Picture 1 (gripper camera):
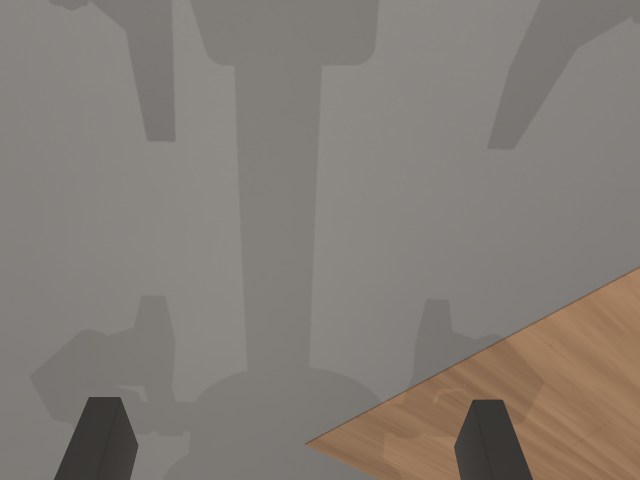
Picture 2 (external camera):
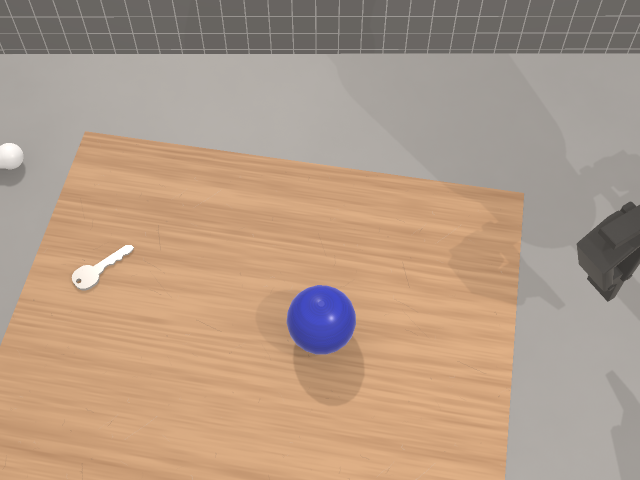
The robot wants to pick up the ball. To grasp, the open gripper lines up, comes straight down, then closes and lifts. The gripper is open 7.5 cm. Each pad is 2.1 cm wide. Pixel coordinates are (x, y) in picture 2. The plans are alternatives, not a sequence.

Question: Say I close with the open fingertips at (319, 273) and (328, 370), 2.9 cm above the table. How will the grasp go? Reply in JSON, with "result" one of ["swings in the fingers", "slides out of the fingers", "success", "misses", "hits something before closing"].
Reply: {"result": "success"}

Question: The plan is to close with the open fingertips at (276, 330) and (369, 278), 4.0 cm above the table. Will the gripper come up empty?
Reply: Yes

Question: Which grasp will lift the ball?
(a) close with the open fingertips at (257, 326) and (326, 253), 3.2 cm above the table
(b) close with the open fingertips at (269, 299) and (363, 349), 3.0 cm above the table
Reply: (b)

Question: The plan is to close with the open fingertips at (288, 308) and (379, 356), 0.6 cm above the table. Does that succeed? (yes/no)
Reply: yes

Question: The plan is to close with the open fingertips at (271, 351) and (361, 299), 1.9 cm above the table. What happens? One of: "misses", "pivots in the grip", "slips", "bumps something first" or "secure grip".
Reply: secure grip
